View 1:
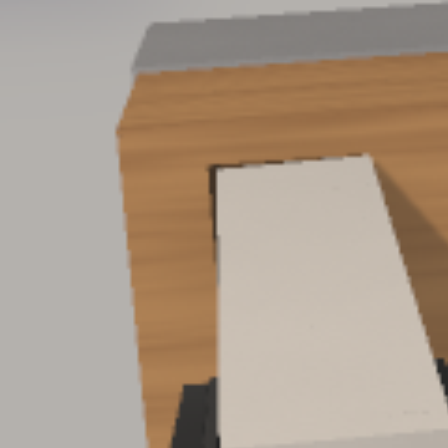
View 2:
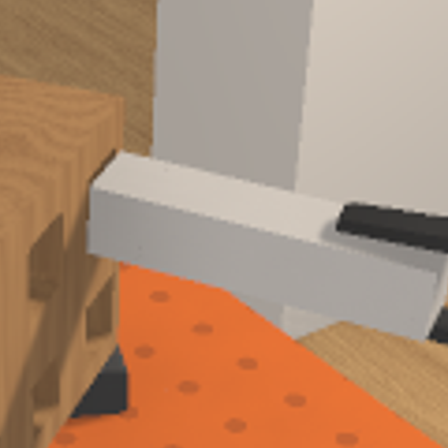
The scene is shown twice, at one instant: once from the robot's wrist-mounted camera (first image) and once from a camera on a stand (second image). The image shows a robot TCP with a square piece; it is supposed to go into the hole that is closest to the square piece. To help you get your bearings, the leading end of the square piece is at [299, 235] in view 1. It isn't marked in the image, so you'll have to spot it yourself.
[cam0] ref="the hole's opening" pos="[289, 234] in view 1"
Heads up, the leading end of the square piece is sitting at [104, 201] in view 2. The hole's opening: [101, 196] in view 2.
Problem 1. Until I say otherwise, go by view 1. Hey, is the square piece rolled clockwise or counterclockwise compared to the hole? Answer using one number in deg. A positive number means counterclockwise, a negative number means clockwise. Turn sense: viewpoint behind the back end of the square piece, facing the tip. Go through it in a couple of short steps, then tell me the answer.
Across its tip, its midline runs from [224, 242] to [375, 228]
Matched to the hole, that would run from [224, 241] to [375, 229]
So it's rolled about 1° counterclockwise
=> 1
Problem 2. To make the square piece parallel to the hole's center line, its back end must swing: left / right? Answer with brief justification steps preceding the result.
Tip at [299, 235]
50 mm back along its center line: [321, 381]
If it were straight, that would be at [306, 365]
The difference has a component of 14.0 px right
At about 9.75 px/mm, that's 14.0 / 9.75 = 1.4 mm
Its back end leans asin(1.4 / 50) = 2° that way, so its tip points left
=> left
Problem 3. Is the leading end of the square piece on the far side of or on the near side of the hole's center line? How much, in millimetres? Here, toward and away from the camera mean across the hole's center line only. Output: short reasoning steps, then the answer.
View 1: tip at [299, 235], hole at [289, 234]
View 2: tip at [104, 201], hole at [101, 196]
Let g be the gap along the axis, d the offset away from view 1's camera, and s the offset to the right in view 1
s ≈ 1.3 mm
In view 1 it looks 0.2 mm out along the axis: 0.27 g + 0.96 d - 0.01 s = 0.2
In view 2 it looks 1.0 mm out along the axis: 0.95 g - 0.27 d + 0.16 s = 1.0
Solving: g = 0.8 mm, d = 0.0 mm
=> 0.0 mm
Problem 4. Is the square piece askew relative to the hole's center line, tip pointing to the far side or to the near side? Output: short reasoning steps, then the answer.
If it were straight, the square piece would be seen about 15° from end-on
It's seen about 18° from end-on
Its back end leans 18 - 15 = 3° to the far side, so its tip points to the near side
=> near side
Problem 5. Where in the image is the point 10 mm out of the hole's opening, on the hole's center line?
[290, 256]
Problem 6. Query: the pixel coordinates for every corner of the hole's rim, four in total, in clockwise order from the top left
[207, 165], [361, 154], [369, 302], [219, 312]
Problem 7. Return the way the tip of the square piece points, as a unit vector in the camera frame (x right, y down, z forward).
[-0.03, -0.35, 0.94]
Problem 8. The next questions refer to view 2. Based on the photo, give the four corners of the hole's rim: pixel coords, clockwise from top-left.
[116, 145], [114, 212], [86, 248], [87, 180]
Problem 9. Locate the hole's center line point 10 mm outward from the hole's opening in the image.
[138, 204]
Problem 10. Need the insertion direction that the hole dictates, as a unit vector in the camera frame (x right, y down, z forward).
[-0.90, -0.23, 0.36]
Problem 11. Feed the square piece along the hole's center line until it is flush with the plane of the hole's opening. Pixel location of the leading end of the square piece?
[101, 201]
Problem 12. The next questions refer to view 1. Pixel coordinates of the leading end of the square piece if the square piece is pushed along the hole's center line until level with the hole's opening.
[299, 233]
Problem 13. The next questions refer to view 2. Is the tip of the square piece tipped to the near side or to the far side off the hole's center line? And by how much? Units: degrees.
1° to the far side
